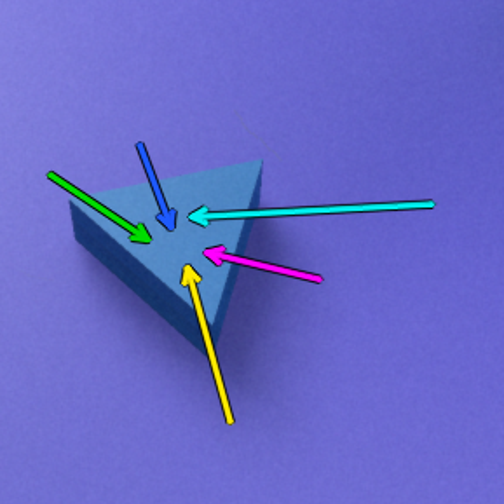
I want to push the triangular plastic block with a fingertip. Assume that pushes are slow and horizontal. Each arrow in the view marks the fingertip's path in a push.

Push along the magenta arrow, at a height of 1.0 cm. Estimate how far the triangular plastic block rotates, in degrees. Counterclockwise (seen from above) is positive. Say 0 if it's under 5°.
0
